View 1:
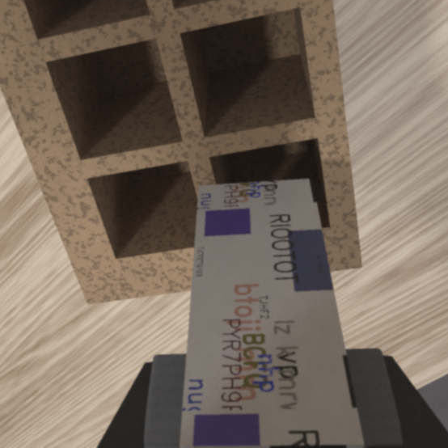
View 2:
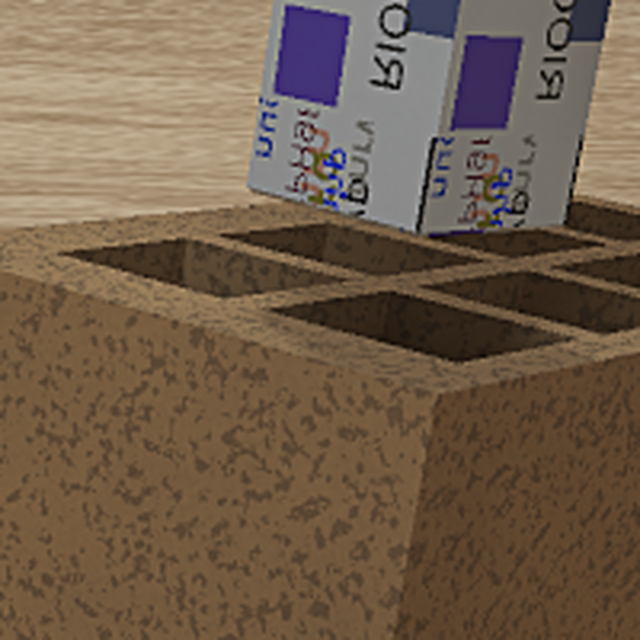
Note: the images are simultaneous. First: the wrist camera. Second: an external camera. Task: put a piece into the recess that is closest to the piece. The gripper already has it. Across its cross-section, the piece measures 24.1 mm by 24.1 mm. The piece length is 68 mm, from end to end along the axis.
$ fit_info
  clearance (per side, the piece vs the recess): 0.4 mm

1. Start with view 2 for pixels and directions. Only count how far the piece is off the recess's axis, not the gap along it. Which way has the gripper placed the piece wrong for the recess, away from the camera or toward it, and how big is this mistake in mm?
Away from the camera, 1.2 mm.

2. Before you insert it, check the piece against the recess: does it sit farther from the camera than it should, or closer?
Farther

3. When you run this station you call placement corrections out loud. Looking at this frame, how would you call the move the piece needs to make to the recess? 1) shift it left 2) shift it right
2

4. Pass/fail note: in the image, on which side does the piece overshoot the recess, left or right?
Left

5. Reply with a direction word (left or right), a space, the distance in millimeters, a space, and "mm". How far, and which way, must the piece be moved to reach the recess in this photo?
right 3.8 mm
